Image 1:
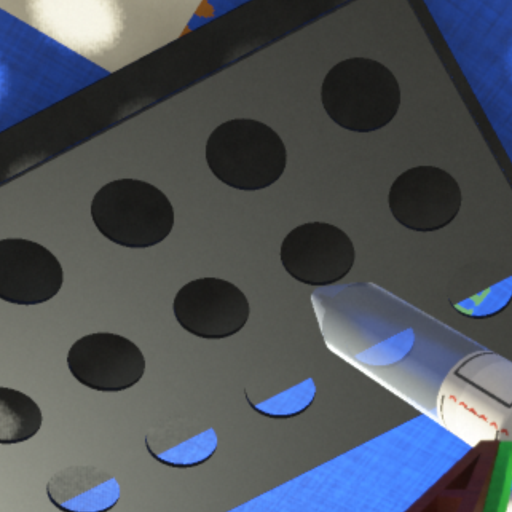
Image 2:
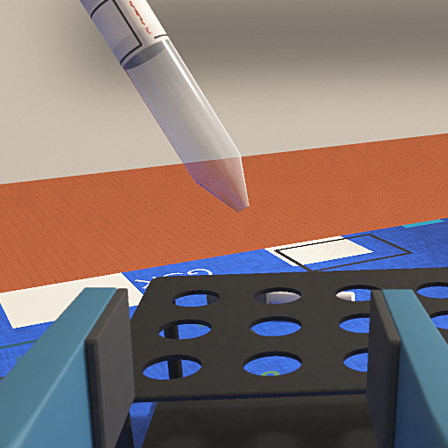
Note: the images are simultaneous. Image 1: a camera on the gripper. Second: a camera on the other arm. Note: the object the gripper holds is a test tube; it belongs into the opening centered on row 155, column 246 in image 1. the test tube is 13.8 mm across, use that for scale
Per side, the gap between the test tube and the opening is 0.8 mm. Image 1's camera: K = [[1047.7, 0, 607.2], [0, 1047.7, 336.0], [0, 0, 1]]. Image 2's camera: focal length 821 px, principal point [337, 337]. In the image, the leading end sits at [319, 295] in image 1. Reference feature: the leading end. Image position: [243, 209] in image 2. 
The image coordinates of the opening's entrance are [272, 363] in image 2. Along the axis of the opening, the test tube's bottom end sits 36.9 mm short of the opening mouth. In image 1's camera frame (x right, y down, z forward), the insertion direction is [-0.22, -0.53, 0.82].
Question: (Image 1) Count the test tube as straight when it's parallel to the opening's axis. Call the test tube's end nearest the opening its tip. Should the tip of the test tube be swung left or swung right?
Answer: It should be swung right.
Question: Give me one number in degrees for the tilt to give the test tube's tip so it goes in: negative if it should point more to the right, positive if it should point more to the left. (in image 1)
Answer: -29.9°
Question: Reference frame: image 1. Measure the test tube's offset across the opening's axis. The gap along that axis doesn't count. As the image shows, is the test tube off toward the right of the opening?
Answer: Yes
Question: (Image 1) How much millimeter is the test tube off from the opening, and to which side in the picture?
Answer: 14.9 mm to the right
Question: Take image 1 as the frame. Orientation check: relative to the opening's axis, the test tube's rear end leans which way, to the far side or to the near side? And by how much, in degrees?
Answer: 10.5° to the near side
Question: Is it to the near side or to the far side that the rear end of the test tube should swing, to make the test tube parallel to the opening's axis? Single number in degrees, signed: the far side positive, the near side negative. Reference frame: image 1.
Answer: 10.5
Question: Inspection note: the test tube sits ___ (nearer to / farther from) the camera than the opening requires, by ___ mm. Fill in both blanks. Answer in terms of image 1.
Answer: Farther from, 9.9 mm
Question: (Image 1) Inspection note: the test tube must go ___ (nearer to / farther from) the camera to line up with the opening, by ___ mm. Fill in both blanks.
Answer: Nearer to, 9.9 mm
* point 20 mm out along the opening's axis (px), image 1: [240, 197]
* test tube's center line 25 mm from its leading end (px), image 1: [399, 345]
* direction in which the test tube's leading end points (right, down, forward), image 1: [-0.70, -0.35, 0.62]
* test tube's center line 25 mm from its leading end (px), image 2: [190, 124]
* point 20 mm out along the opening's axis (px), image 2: [268, 290]
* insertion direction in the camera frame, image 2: [0.02, 0.92, 0.39]
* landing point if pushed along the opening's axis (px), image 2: [252, 338]
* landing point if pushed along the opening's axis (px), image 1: [319, 207]
